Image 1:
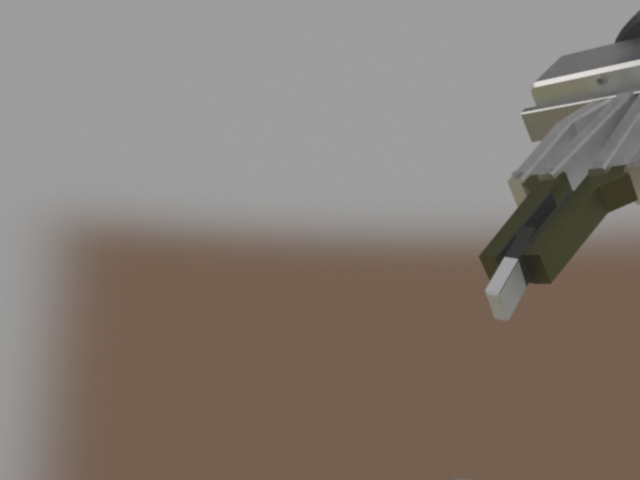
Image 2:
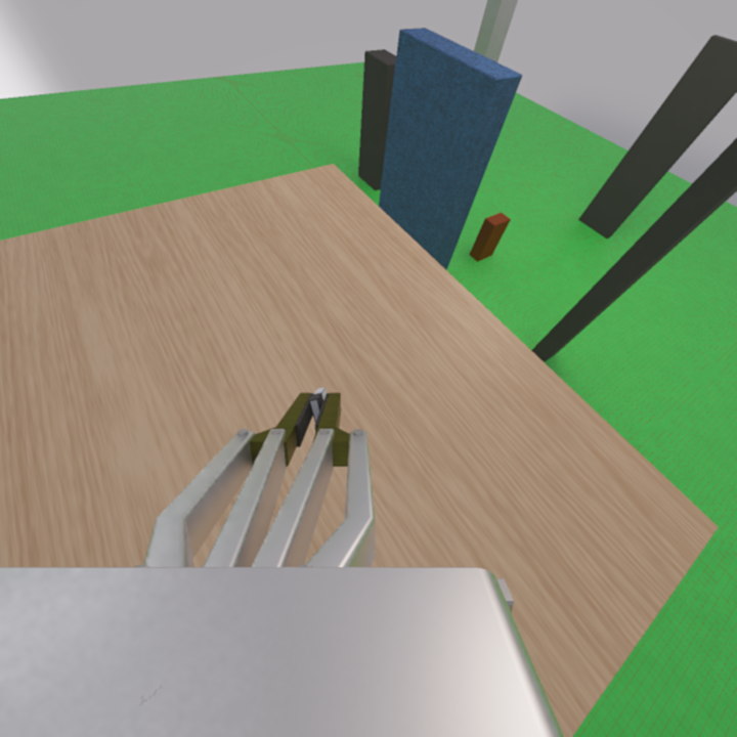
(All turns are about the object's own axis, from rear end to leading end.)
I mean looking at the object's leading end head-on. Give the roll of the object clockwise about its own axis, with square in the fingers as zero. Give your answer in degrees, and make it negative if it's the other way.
13.2

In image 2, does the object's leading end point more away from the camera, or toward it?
away

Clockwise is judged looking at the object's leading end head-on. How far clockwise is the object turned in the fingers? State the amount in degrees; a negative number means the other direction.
13.2

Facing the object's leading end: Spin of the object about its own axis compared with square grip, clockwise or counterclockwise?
clockwise
